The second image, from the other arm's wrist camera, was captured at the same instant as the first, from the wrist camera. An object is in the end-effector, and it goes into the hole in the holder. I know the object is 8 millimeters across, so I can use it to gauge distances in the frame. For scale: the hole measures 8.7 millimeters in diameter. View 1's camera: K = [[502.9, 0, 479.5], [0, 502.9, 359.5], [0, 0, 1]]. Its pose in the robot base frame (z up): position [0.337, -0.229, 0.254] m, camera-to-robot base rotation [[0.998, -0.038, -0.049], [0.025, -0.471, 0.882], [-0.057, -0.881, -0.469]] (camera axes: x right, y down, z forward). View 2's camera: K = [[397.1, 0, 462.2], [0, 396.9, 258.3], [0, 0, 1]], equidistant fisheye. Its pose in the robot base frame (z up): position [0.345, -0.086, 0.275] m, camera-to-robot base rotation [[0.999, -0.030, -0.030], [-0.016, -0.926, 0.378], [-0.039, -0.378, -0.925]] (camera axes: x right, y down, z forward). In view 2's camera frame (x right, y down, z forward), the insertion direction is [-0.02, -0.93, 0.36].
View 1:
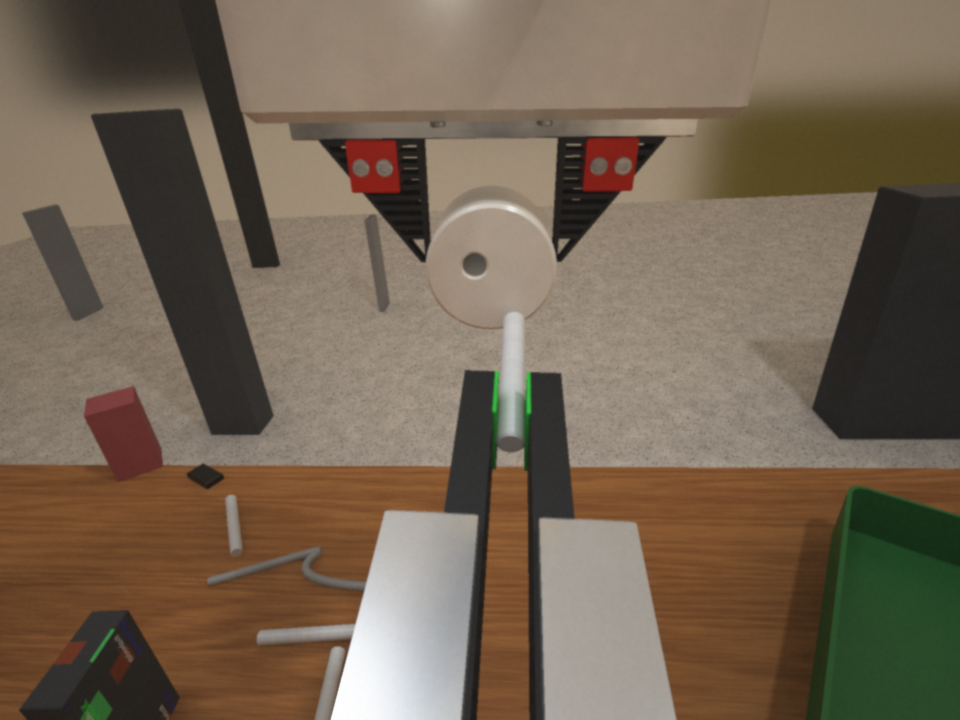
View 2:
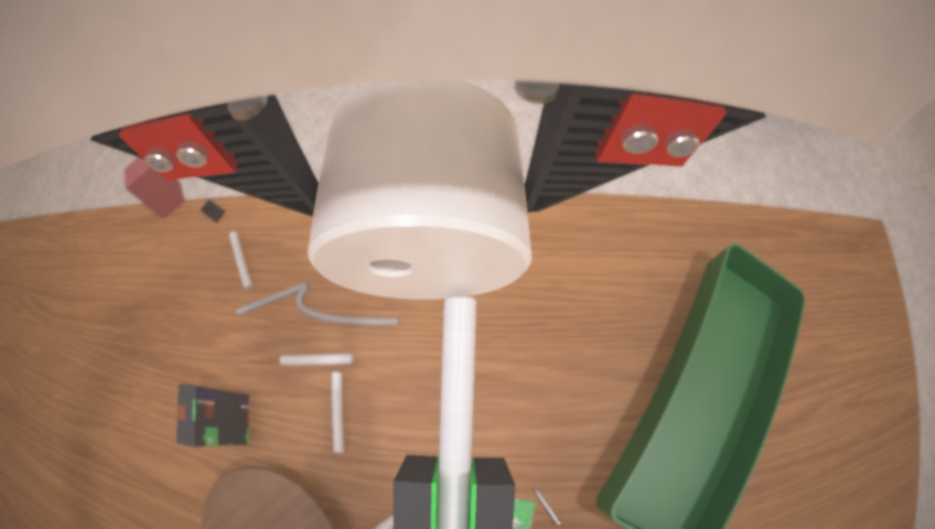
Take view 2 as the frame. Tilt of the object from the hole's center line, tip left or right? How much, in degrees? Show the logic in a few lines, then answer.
Tip at [460, 297]
50 mm back along its center line: [454, 489]
If it were straight, that would be at [463, 497]
The difference has a component of 7.2 px left
At about 4.07 px/mm, that's 7.2 / 4.07 = 1.8 mm
Its back end leans asin(1.8 / 50) = 2° that way, so its tip points right
So: 2° right
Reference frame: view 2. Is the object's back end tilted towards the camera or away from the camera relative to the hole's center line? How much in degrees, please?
9° away
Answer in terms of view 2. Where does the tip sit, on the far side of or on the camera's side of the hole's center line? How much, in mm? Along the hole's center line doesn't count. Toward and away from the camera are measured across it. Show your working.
View 2: tip at [460, 297], hole at [390, 268]
View 1: tip at [514, 320], hole at [474, 265]
Let g be the gap along the axis, d the offset away from view 2's camera, and s the offset to the right in view 2
s ≈ 16.0 mm
In view 2 it looks 6.6 mm out along the axis: 0.94 g + 0.33 d - 0.03 s = 6.6
In view 1 it looks 18.2 mm out along the axis: 0.32 g + 0.95 d - 0.04 s = 18.2
Solving: g = 0.6 mm, d = 19.6 mm
So: 19.6 mm to the far side
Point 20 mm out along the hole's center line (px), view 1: [472, 286]
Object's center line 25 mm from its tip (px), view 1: [512, 361]
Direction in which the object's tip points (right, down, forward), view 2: [0.03, -0.98, 0.22]
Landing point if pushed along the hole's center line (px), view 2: [460, 295]
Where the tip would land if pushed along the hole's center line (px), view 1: [514, 319]
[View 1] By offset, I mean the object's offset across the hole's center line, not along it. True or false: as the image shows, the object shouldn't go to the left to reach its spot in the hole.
False
